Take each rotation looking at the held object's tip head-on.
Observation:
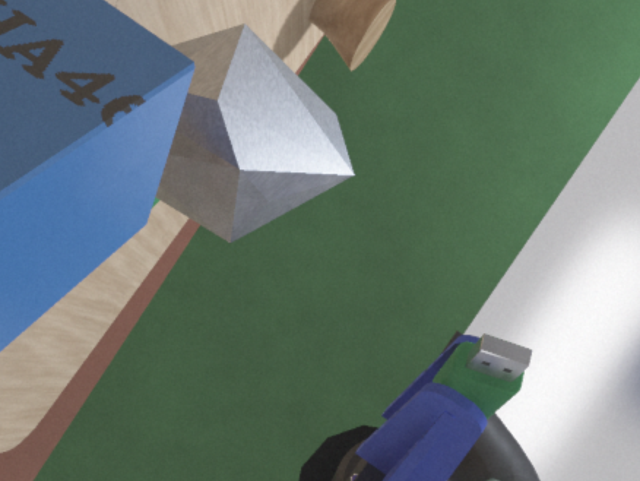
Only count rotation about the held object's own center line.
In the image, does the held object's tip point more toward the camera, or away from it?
Toward

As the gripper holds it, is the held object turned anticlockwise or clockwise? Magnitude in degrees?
18 deg anticlockwise
